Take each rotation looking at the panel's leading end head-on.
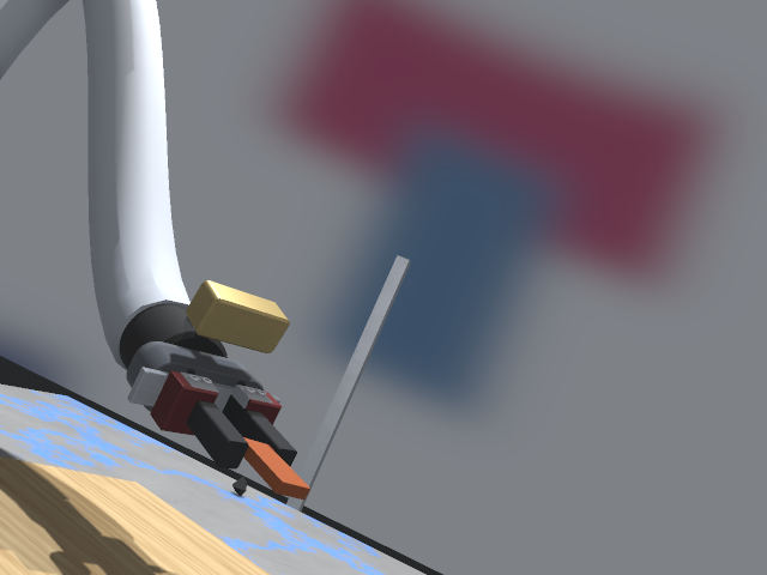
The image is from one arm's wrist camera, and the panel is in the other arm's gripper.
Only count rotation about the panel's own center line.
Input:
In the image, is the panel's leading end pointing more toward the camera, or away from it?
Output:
Toward
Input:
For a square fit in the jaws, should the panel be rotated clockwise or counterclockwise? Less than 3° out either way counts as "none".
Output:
Counterclockwise
